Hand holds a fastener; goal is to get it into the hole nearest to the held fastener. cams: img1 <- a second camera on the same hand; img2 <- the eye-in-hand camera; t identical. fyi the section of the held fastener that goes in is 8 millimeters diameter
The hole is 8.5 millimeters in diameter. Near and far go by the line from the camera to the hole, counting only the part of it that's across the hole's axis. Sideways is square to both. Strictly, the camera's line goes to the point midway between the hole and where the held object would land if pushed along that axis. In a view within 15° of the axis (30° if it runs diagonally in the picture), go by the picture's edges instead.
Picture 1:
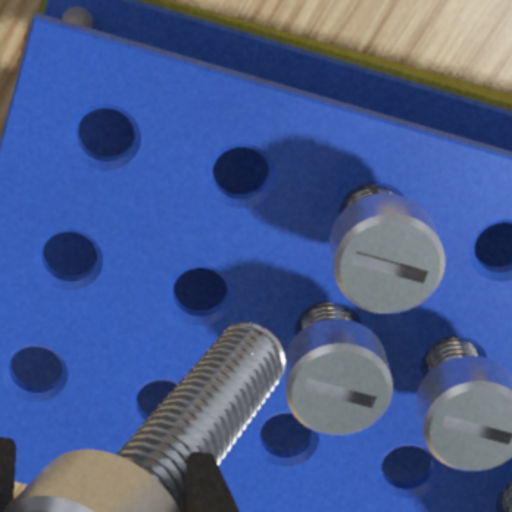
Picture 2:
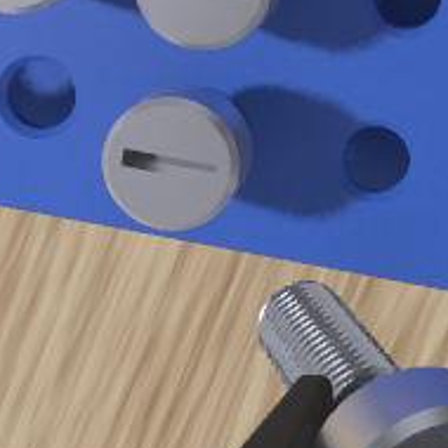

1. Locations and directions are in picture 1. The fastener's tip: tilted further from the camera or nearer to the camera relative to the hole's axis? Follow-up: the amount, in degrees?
Further, 4°

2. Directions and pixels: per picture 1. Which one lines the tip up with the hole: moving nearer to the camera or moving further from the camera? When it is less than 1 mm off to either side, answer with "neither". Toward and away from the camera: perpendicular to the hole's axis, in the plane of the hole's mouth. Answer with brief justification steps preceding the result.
Picture 1: tip at x=252, y=354, hole at x=241, y=176
Picture 2: tip at x=300, y=322, hole at x=374, y=161
Let g be the gap along the axis, d the offset away from picture 1's camera, and s the offset to the right in picture 1
s ≈ 0.1 mm
In picture 1 it looks 19.0 mm out along the axis: 0.4 g + 0.92 d = 19.0
In picture 2 it looks 15.2 mm out along the axis: 0.28 g - 0.77 d + 0.57 s = 15.2
Solving: g = 50.5 mm, d = -1.3 mm
Answer: Further

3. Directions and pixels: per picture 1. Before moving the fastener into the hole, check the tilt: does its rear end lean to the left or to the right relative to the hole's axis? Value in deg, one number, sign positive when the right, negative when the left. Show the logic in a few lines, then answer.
Tip at x=252, y=354
20 mm back along its center line: x=170, y=456
If it were straight, that would be at x=259, y=474
The difference has a component of 87.8 px to the left
At about 10.96 px/mm, that's 87.8 / 10.96 = 8.0 mm
Its rear end leans asin(8.0 / 20) = 24° that way, so its tip points to the right
Answer: -24

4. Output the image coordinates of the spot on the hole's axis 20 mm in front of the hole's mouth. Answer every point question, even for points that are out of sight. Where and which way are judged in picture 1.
x=244, y=236

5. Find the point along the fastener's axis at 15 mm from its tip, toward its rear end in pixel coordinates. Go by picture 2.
x=345, y=385

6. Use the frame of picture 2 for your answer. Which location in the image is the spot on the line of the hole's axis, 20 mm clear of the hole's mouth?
x=350, y=209

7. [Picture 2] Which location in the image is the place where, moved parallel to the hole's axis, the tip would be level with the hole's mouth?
x=375, y=170

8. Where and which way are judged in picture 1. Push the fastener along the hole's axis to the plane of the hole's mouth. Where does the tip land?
x=241, y=169
